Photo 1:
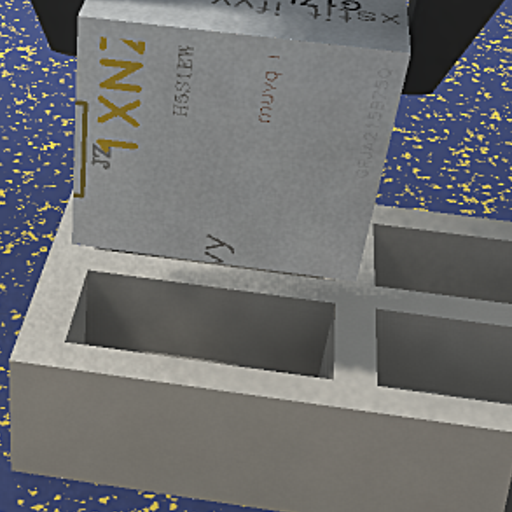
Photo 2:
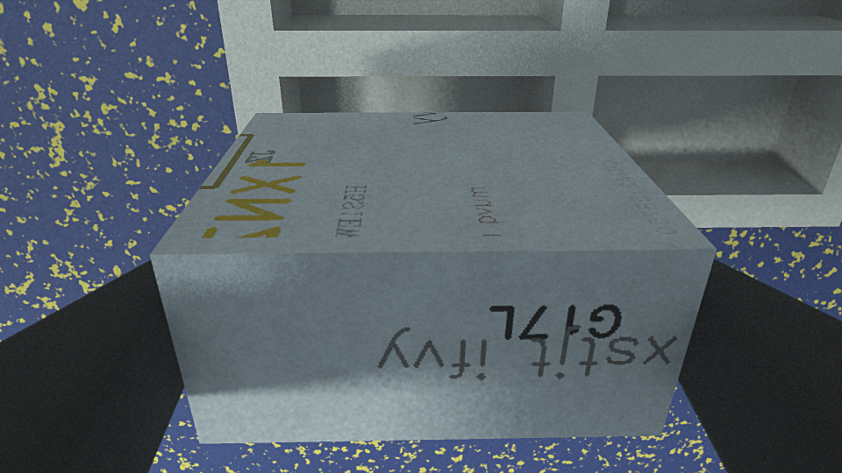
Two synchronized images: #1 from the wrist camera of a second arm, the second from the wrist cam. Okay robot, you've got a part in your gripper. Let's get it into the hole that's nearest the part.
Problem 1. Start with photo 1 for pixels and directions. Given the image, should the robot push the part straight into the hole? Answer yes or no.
Yes. It's lined up and straight, so slide it straight in.
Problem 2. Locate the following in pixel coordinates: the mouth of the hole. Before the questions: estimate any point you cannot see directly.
(204, 322)
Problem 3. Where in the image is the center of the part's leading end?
(218, 226)
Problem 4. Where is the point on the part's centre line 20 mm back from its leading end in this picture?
(230, 131)
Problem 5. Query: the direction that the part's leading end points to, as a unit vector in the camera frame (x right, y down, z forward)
[-0.04, 0.74, 0.67]
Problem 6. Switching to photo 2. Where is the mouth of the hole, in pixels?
(417, 140)
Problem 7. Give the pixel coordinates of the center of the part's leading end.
(422, 184)
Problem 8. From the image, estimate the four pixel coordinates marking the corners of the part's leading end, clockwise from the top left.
(255, 112), (587, 111), (567, 246), (274, 249)
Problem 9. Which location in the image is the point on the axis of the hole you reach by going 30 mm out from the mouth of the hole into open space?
(422, 203)
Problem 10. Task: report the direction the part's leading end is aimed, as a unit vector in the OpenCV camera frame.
[-0.03, -0.49, 0.87]
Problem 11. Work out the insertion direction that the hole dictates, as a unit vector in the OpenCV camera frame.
[-0.03, -0.48, 0.88]
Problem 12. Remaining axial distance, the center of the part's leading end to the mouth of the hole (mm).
22.9 mm
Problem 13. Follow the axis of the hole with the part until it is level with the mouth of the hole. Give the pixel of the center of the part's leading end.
(419, 139)
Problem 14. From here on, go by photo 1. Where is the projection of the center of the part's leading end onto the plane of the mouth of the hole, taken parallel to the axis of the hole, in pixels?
(205, 321)
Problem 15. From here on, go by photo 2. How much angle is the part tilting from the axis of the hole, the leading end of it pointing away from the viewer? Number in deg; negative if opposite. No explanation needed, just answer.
0
